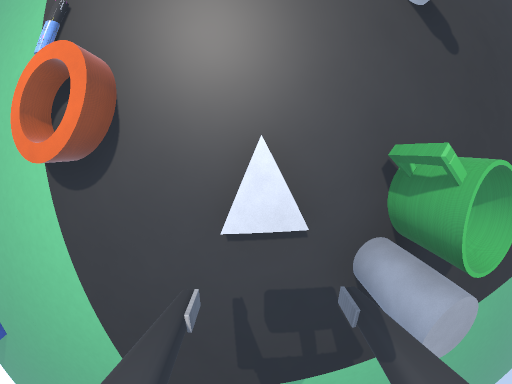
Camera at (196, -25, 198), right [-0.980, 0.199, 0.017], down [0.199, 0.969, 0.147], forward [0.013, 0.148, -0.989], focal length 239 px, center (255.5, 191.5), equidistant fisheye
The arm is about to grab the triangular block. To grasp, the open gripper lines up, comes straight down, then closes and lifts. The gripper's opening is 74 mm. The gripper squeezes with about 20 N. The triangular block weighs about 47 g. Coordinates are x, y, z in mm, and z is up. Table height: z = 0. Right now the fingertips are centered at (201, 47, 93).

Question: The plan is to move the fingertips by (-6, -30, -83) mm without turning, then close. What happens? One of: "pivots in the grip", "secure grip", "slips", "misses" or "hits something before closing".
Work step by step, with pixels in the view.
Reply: Open fingertips: (218, 207) and (308, 208)
Their height above the table: 10 mm
Way in: clear.
The fingers overlap it by 10 mm from their tips.
Width at the pads: 58 mm
Once gripped, the pads press on it about 25° from head-on.
Weight: about 47 g
Center of mass: (263, 199), 8 mm horizontally from the middle of where it's gripped
The pads can hold that.
Answer: secure grip
